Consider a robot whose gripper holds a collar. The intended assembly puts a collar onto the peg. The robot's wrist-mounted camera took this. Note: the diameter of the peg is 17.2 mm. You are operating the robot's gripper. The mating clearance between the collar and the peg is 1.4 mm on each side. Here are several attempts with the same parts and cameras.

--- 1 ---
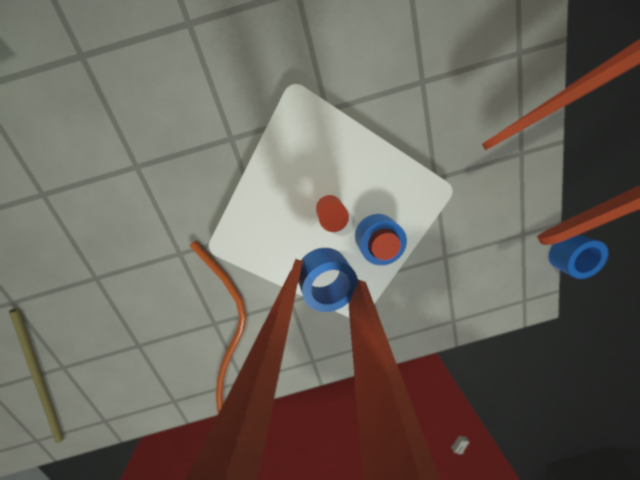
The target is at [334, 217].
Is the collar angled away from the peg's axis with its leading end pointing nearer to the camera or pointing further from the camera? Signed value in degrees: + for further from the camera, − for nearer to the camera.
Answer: -6
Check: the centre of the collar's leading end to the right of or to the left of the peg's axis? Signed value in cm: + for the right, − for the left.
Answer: -1.5

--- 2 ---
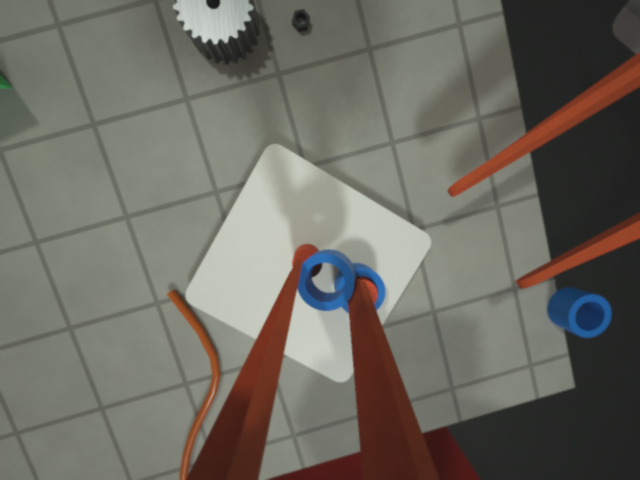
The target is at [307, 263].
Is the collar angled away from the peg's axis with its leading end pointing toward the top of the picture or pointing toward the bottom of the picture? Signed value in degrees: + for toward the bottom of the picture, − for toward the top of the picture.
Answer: 0
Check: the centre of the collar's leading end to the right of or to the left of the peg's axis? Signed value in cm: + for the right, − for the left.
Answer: +1.2

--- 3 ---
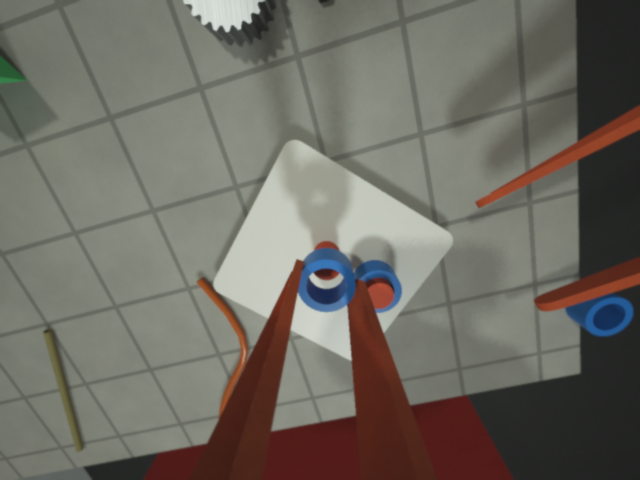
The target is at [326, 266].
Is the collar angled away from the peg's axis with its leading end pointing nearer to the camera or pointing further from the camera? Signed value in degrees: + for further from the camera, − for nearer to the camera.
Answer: 0
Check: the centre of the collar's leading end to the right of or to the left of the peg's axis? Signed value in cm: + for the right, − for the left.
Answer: 0.0

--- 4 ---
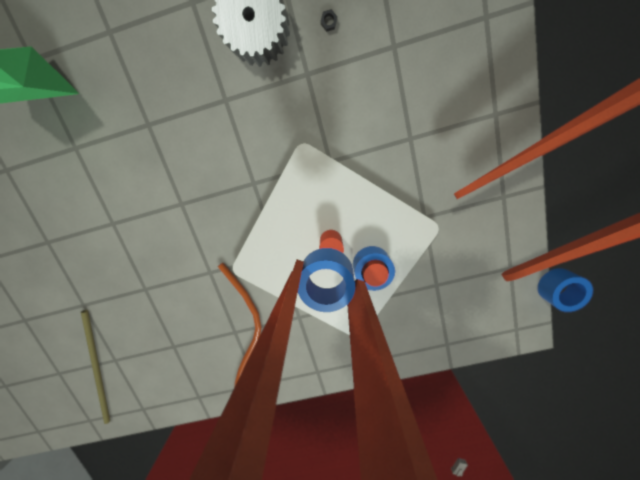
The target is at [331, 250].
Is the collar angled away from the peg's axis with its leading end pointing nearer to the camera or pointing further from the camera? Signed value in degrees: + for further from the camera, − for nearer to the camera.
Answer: -3
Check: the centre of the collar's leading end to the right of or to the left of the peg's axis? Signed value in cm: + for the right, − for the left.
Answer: -0.3
